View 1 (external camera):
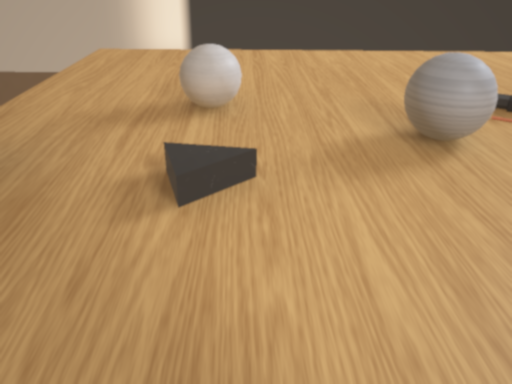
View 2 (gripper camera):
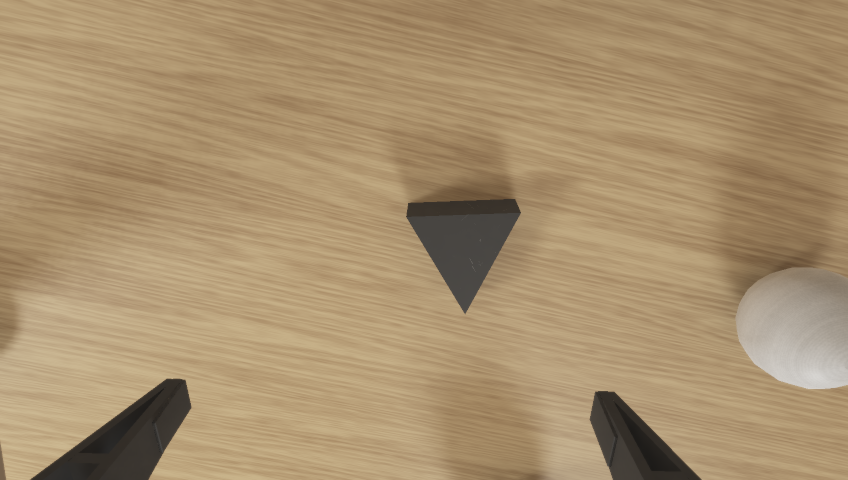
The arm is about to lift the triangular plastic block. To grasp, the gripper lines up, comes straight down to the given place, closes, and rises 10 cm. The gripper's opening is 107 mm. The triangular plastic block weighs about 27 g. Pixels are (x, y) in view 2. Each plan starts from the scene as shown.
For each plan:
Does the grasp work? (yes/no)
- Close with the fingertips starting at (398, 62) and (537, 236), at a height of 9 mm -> no
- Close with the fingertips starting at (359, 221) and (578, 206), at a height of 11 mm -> yes
